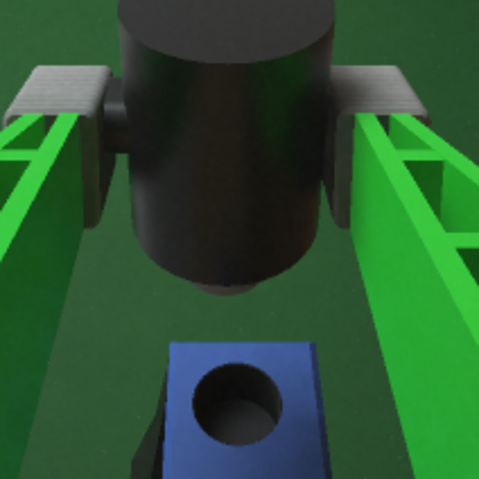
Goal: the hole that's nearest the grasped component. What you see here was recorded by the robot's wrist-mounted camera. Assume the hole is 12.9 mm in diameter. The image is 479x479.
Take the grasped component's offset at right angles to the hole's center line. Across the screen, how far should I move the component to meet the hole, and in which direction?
2.0 mm to the right

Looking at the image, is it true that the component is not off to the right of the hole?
Yes
